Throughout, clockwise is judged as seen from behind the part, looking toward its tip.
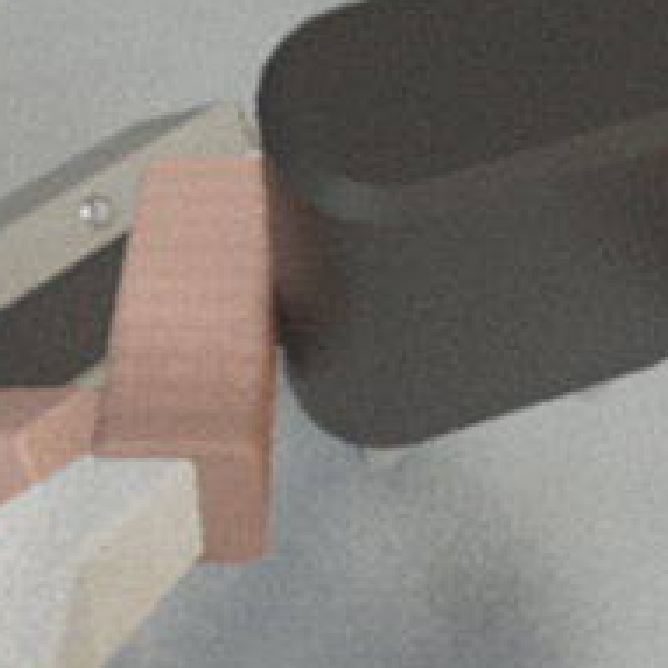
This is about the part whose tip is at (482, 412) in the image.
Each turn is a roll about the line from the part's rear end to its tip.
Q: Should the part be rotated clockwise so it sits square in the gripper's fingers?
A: Yes
